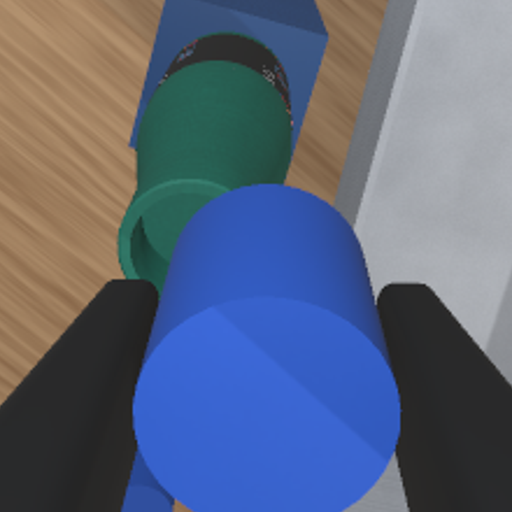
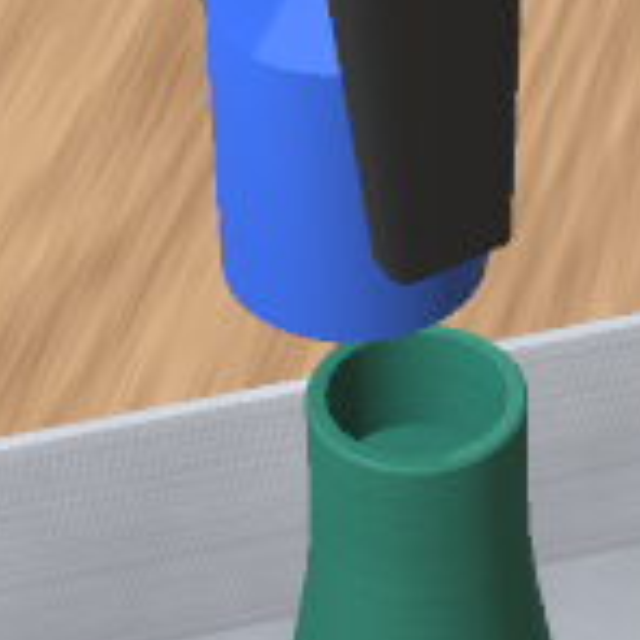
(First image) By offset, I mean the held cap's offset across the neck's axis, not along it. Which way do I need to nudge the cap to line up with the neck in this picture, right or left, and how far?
Left, 9.7 mm

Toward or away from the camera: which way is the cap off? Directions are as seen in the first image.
Toward the camera
